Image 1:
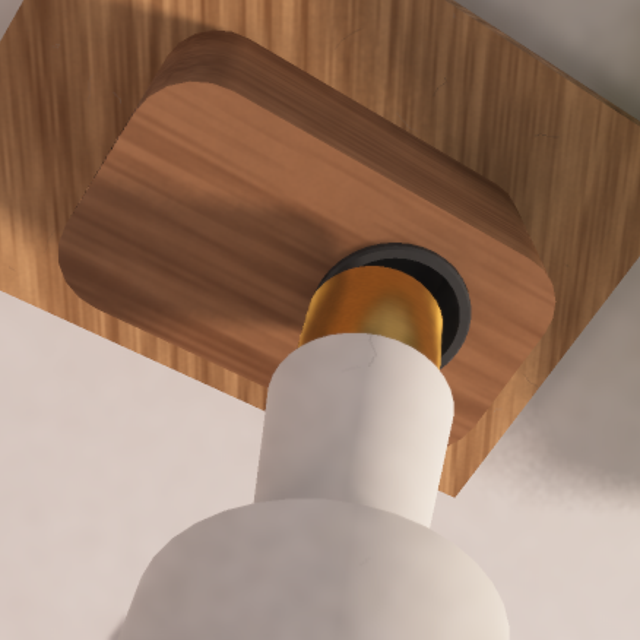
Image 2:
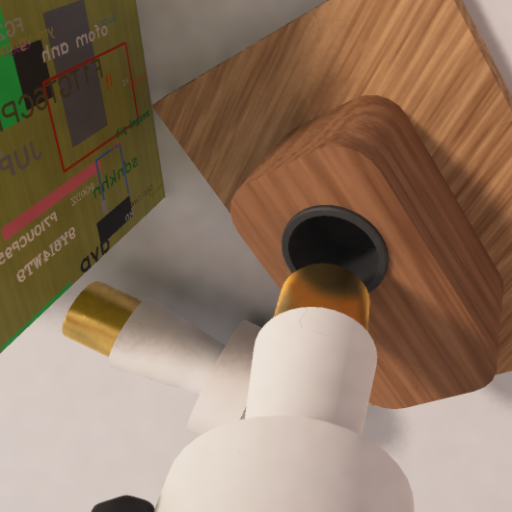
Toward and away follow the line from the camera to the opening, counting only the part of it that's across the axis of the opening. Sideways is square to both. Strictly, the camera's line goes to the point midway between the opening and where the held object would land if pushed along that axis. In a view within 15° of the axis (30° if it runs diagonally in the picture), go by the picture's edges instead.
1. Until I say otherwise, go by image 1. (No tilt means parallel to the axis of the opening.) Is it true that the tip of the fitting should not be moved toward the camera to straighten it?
Yes
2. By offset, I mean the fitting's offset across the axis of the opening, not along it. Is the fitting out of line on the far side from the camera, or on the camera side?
On the camera side, 5.0 mm.
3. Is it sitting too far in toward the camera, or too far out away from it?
Too far in toward the camera
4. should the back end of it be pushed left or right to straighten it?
right
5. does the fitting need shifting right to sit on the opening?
yes
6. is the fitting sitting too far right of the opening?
no
